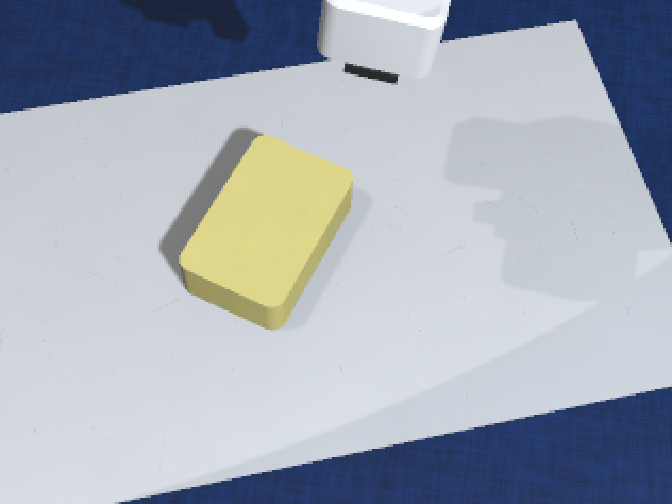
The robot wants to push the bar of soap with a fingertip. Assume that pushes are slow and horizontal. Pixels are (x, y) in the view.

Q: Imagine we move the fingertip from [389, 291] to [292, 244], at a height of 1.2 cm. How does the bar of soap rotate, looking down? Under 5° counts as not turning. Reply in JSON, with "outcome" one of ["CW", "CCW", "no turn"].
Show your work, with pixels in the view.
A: In the view, it goes mostly left.
The center of mass is at [268, 230].
The push's line passes through the center of mass.
Pushing left, through the center of mass, slides it with almost no turn.
Answer: {"outcome": "no turn"}
